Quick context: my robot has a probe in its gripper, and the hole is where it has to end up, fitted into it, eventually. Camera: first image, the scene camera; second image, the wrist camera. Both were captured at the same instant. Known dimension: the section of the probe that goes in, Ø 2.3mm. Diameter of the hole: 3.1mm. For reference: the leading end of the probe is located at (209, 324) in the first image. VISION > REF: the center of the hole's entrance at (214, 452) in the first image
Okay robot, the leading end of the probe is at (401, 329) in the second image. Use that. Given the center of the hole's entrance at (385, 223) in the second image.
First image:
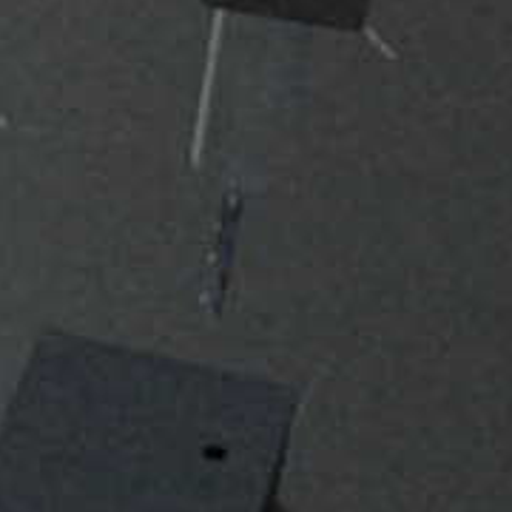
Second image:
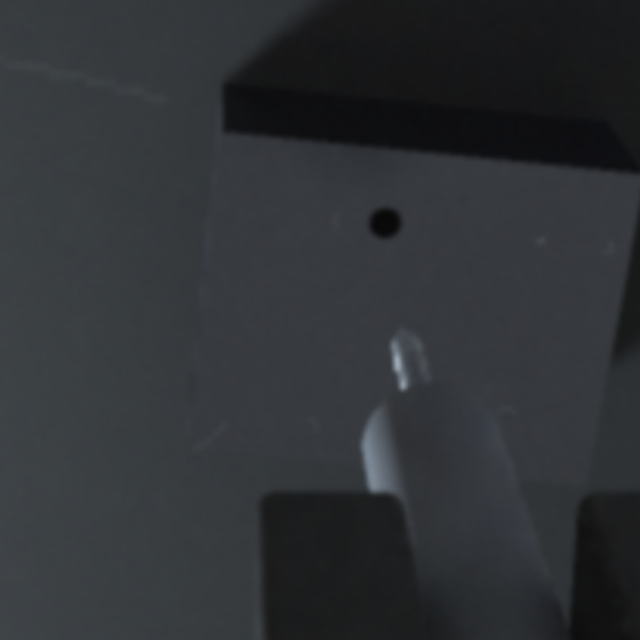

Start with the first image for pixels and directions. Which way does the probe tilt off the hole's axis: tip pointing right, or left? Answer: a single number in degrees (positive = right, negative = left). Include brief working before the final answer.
Tip at (209, 324)
30 mm back along its center line: (250, 98)
If it were straight, that would be at (249, 97)
The difference has a component of 0.5 px right
At about 9.52 px/mm, that's 0.5 / 9.52 = 0.1 mm
Its back end leans asin(0.1 / 30) = 0° that way
Answer: 0

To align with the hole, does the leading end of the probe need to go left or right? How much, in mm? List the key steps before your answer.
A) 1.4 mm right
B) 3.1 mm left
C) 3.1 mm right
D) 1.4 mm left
Tip at (209, 324), hole at (214, 452)
Gap along the axis ≈ 17.8 mm
Pushed straight in, it lands at (188, 447)
Its miss has a component of 26.8 px left
Scale that way ≈ 8.66 px/mm
Offset = 26.8 / 8.66 = 3.1 mm
Answer: C
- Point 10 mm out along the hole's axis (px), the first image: (226, 384)
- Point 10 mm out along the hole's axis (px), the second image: (395, 261)
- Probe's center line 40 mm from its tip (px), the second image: (465, 572)
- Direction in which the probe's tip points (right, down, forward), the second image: [-0.01, -0.32, 0.95]
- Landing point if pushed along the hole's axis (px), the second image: (383, 254)
